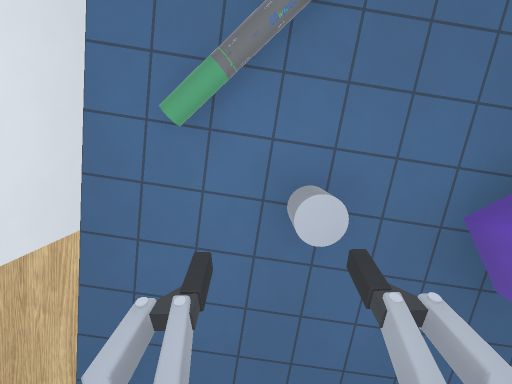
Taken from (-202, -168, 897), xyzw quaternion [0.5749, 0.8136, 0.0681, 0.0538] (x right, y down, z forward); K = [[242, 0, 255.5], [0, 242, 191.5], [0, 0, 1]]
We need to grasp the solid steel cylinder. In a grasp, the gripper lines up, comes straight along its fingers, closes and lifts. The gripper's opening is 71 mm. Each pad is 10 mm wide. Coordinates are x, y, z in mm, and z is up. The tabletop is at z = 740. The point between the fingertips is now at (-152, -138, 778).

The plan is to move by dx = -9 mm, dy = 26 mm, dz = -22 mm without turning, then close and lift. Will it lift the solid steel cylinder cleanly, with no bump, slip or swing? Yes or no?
No

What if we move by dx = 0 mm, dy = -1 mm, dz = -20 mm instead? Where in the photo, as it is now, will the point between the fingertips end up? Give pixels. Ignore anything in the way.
(275, 244)

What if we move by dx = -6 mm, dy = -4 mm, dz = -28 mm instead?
(273, 230)

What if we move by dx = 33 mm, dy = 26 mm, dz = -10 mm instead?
(299, 314)

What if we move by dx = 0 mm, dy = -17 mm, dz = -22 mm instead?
(250, 234)
